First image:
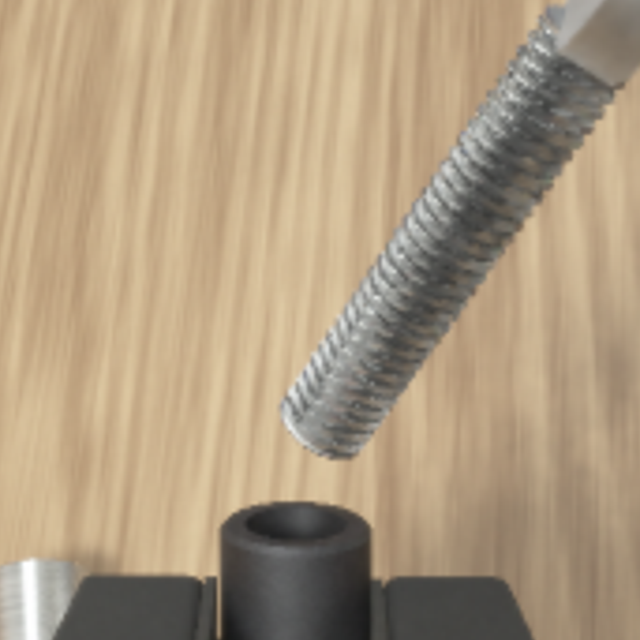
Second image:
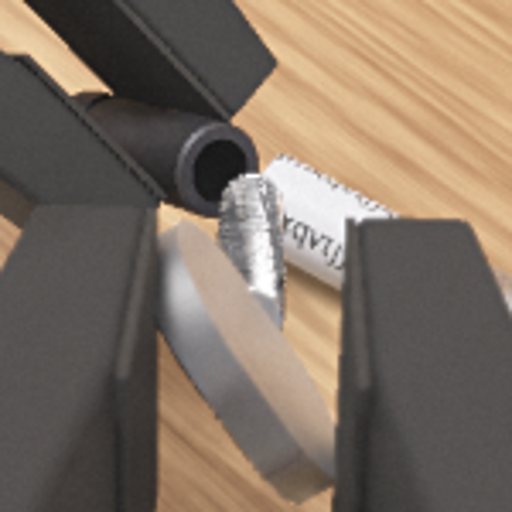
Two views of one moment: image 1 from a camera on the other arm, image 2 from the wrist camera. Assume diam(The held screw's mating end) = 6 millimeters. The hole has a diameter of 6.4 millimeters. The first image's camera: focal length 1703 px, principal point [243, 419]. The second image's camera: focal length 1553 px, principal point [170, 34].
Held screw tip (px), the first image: [318, 429]
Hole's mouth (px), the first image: [296, 523]
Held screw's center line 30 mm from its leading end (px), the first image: [599, 26]
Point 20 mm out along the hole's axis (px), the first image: [299, 201]
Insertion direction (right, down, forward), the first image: [0.00, 0.96, 0.27]
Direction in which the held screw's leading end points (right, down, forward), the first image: [-0.47, 0.71, 0.53]
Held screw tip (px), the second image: [252, 202]
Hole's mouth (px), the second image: [220, 171]
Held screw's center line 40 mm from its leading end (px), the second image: [240, 381]
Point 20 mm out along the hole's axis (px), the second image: [342, 208]
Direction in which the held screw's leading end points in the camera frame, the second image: [0.07, -0.20, 0.98]
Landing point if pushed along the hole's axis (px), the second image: [221, 192]
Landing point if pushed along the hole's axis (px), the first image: [317, 515]
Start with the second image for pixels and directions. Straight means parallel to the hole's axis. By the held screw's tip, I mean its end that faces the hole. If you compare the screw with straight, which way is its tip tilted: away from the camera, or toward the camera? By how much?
Away from the camera, 30 degrees
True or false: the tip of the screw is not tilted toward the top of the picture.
False
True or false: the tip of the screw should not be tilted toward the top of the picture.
True
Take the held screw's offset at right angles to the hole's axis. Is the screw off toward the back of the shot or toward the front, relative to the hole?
Toward the back
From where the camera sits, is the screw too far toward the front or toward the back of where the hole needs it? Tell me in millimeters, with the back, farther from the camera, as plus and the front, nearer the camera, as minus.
+0.8 mm
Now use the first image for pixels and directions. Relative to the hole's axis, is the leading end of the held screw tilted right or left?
Left
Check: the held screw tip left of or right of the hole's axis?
Right
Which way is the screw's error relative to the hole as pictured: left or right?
Right
